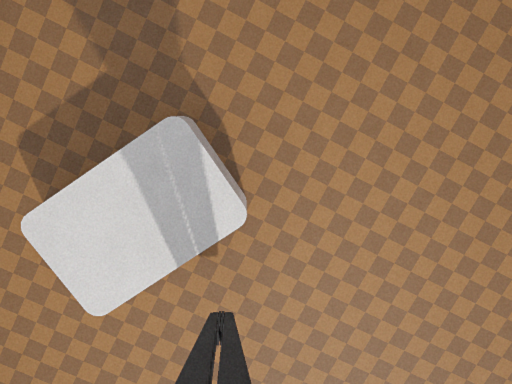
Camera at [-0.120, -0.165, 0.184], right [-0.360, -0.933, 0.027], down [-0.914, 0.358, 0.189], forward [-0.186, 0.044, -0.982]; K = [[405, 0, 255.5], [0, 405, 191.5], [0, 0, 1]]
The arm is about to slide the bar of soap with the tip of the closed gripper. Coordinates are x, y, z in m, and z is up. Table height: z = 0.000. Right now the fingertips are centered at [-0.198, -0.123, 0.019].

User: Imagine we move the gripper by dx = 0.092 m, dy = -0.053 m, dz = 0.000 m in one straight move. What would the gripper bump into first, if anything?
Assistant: The bar of soap

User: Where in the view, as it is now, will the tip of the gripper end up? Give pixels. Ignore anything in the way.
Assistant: [259, 68]

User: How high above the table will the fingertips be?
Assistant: 0.019 m
